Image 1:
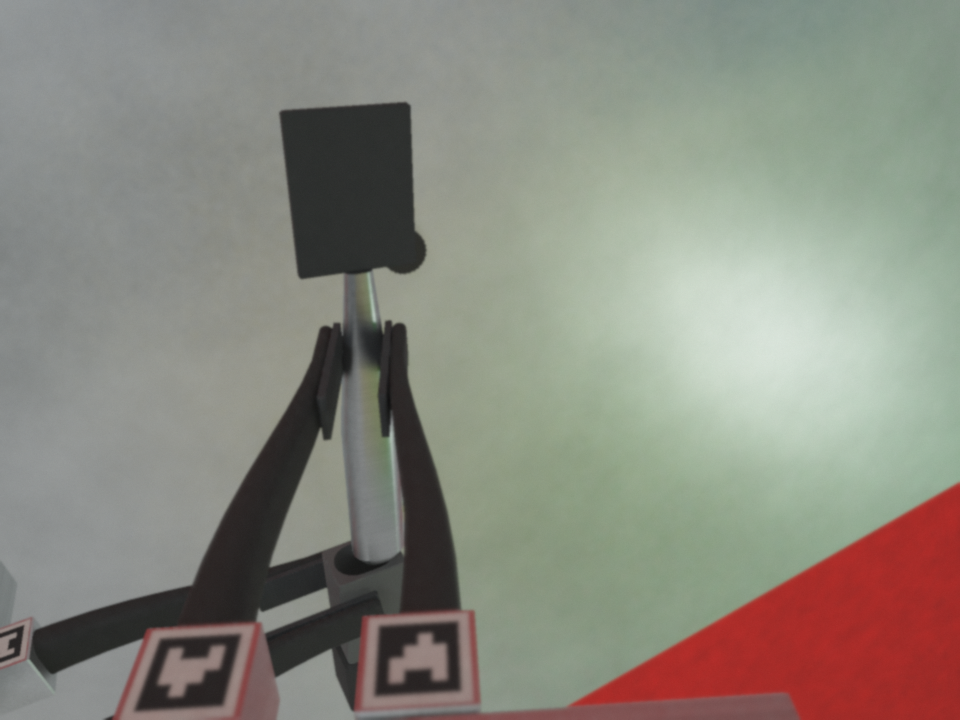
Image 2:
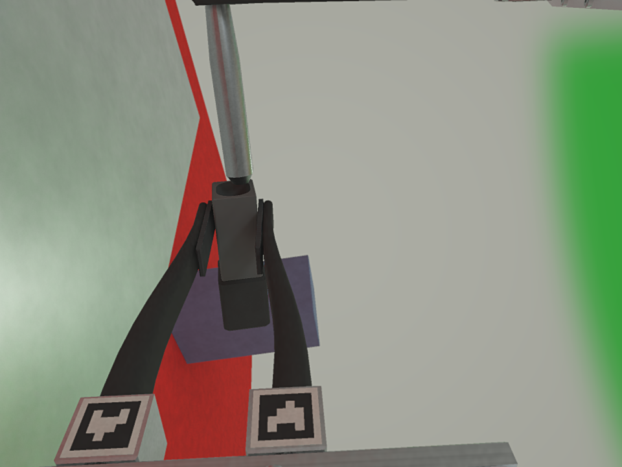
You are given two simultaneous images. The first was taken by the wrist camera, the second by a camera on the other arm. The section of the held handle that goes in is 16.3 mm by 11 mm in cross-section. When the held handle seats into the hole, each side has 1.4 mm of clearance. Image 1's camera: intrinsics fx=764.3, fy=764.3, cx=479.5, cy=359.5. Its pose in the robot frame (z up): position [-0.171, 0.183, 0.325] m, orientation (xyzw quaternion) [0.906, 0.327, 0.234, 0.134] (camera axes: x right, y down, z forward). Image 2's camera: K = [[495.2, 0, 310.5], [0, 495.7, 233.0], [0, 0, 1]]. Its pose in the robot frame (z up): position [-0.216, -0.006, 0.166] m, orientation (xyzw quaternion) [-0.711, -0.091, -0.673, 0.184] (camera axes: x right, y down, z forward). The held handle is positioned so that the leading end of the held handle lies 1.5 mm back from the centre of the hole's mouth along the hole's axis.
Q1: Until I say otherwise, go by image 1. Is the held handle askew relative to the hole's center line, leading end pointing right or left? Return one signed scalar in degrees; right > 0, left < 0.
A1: -1
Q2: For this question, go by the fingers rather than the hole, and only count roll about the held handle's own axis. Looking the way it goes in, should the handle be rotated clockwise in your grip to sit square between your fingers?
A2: Yes
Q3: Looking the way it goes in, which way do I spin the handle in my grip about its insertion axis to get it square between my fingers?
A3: Clockwise
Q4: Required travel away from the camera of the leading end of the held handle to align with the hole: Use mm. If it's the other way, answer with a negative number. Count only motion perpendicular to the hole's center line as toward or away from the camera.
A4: 2.3
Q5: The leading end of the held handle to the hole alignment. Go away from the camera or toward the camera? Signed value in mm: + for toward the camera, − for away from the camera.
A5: -2.3
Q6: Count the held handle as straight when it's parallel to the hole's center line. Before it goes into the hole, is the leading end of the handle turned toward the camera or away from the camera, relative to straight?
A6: toward
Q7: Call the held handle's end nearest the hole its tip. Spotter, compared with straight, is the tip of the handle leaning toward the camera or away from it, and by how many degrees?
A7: Toward the camera, 3°
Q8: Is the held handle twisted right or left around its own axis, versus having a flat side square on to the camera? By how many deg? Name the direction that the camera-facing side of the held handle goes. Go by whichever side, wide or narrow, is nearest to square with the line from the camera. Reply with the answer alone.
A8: Right, 14°
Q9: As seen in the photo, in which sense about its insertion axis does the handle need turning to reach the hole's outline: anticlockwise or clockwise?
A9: anticlockwise
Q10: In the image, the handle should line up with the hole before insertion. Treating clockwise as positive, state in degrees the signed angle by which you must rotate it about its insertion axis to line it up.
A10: -5°
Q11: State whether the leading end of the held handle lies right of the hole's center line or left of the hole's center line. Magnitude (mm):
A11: Right, 4.6 mm
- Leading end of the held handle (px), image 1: (379, 555)
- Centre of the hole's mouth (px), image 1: (363, 556)
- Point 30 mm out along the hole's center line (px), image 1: (355, 482)
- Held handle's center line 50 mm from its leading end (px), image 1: (369, 421)
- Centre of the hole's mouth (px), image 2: (233, 188)
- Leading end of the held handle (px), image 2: (241, 181)
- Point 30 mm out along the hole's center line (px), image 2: (225, 113)
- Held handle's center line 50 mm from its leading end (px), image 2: (223, 53)
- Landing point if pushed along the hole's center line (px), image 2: (241, 184)
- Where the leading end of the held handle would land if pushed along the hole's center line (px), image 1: (379, 559)
